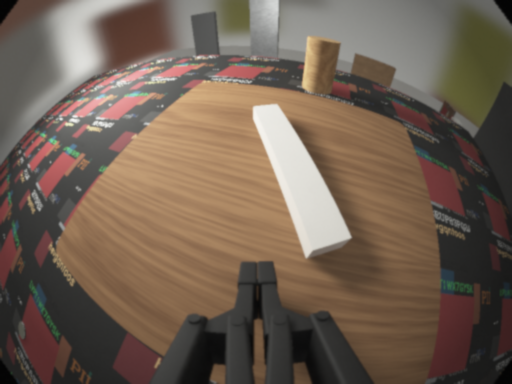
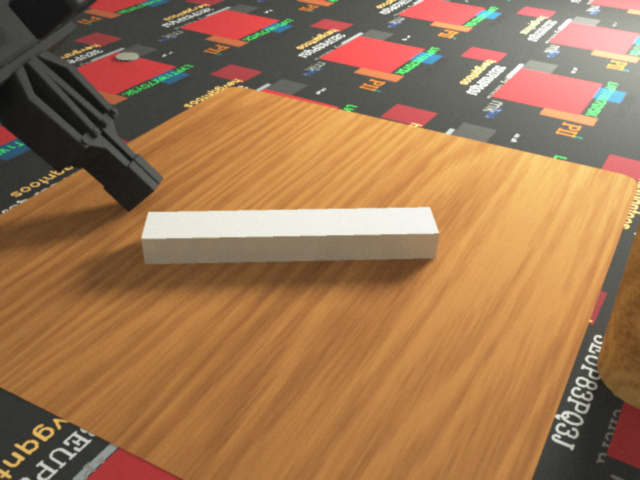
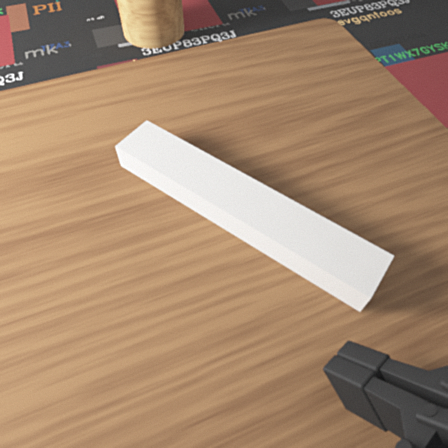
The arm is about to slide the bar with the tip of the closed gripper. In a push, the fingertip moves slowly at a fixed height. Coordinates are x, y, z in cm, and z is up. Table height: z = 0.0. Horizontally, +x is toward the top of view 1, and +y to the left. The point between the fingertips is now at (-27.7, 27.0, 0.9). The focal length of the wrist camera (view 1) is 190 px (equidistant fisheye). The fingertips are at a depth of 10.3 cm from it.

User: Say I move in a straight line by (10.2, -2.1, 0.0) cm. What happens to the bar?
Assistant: It slides along with almost no turn.

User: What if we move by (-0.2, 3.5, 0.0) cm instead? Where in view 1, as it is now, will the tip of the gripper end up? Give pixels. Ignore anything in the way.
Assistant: (198, 280)

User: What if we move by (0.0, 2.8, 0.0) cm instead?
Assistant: (210, 278)

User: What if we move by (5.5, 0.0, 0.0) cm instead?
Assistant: (257, 201)
